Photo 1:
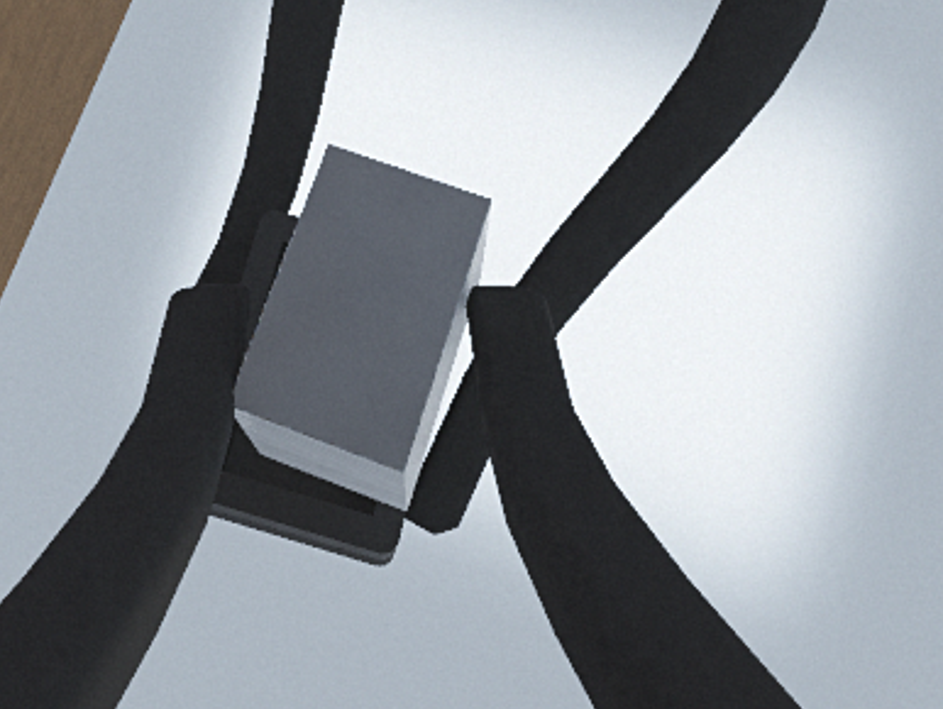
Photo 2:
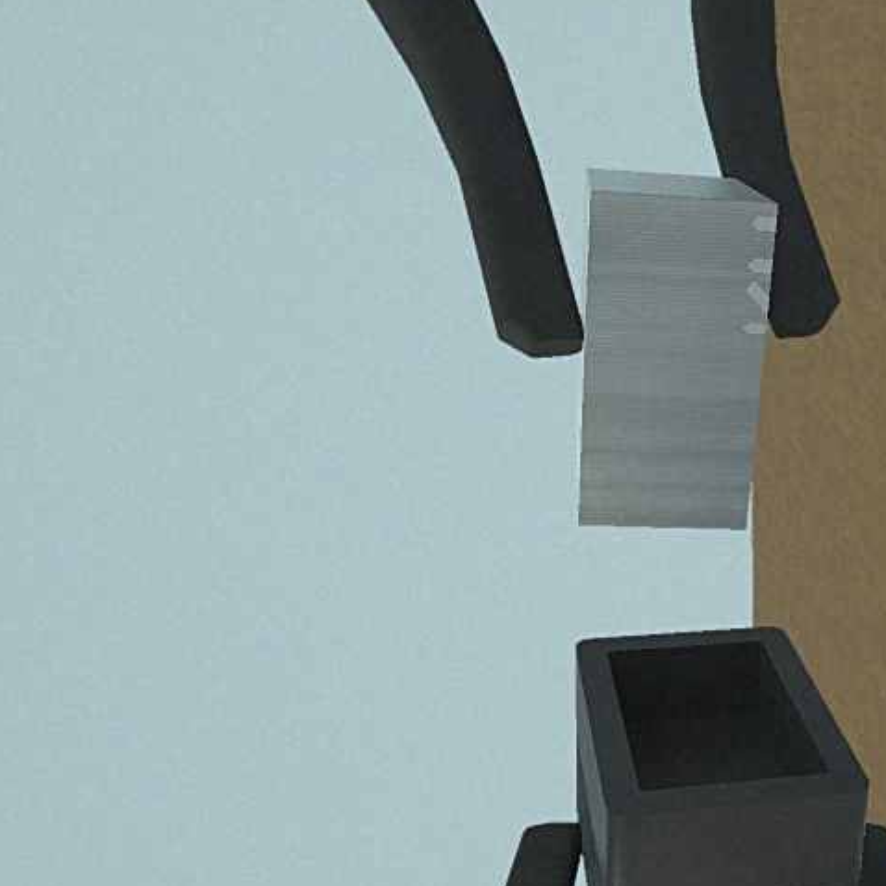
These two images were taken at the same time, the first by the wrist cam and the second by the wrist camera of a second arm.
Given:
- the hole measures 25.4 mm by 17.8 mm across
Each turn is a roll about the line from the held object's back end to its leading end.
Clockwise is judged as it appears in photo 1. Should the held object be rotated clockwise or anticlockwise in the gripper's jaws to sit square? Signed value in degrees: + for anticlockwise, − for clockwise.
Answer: 19.8
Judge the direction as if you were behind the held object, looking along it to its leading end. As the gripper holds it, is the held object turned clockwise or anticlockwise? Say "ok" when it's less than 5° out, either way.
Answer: clockwise
